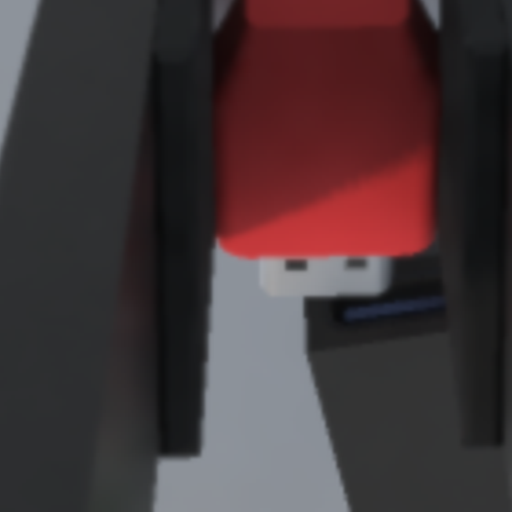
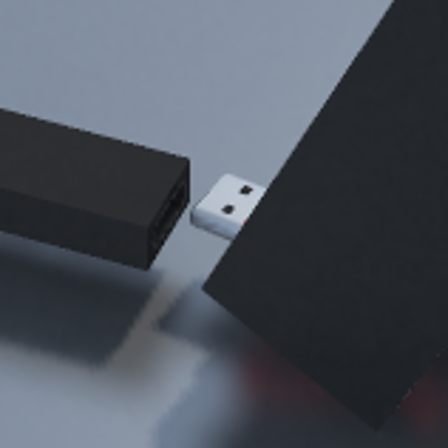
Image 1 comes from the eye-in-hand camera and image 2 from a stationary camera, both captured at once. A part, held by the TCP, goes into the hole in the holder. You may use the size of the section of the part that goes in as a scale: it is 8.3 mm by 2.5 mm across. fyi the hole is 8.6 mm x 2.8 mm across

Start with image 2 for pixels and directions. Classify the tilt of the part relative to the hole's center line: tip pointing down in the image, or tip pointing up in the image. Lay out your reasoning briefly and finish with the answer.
Tip at [208, 198]
10 mm back along its center line: [293, 231]
If it were straight, that would be at [300, 222]
The difference has a component of 10.1 px down in the image
At about 9.86 px/mm, that's 10.1 / 9.86 = 1.0 mm
Its rear end leans asin(1.0 / 10) = 6° that way, so its tip points up in the image
=> up
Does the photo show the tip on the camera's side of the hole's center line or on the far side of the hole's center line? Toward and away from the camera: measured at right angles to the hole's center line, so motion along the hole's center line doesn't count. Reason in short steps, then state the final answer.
Image 2: tip at [208, 198], hole at [169, 214]
Image 1: tip at [325, 281], hole at [395, 299]
Let g be the gap along the axis, d the offset away from image 2's camera, and s the offset downward in image 2
s ≈ -2.6 mm
In image 2 it looks 3.5 mm out along the axis: 0.96 g + 0.28 d = 3.5
In image 1 it looks -3.9 mm across the axis (right is positive): -0.64 d + 0.77 s = -3.9
Solving: g = 2.8 mm, d = 3.0 mm
=> far side
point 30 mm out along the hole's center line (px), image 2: [447, 289]
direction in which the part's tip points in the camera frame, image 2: [-0.88, -0.36, 0.31]
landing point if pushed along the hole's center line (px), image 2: [183, 191]
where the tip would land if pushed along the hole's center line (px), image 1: [333, 308]
